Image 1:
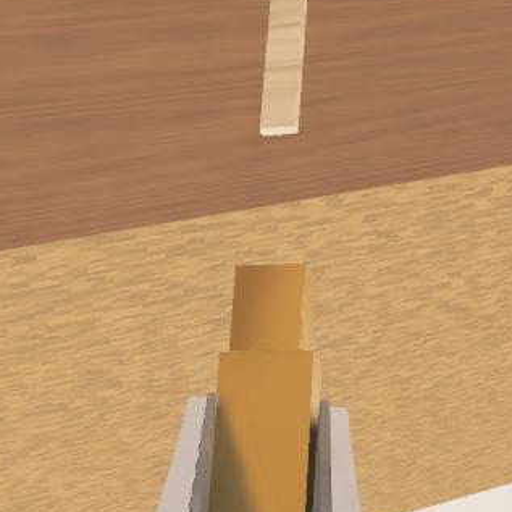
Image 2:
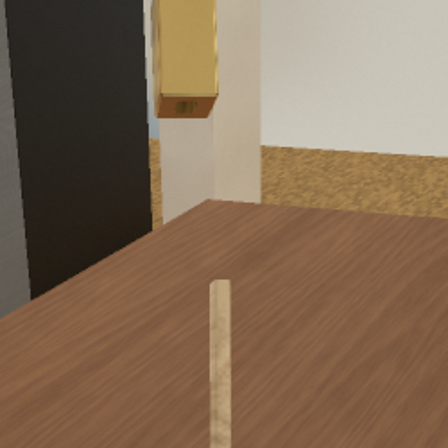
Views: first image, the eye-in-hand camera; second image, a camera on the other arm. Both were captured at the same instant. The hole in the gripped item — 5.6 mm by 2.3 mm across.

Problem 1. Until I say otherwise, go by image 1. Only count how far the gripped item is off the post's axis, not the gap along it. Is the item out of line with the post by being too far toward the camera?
No
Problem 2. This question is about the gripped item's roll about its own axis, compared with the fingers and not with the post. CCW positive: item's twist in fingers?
+14°
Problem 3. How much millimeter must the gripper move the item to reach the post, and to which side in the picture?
1 mm to the left
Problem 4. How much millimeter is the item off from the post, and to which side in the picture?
1 mm to the right
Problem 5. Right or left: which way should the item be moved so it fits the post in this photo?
left
